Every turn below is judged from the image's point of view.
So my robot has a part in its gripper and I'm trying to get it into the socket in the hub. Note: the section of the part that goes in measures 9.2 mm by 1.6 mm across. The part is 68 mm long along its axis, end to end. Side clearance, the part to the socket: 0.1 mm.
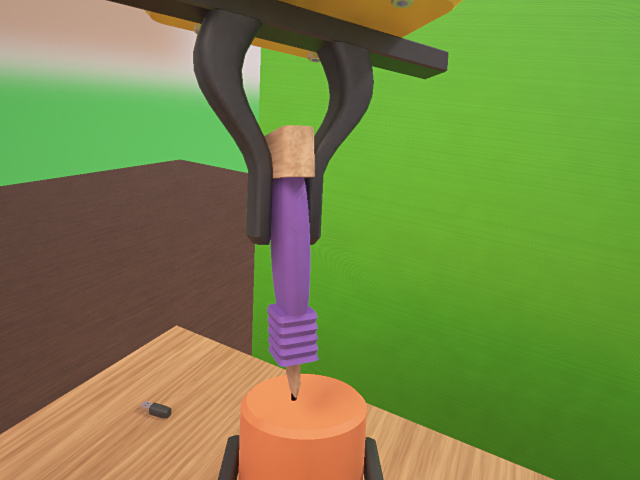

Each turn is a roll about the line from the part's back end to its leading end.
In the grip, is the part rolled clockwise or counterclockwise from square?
clockwise
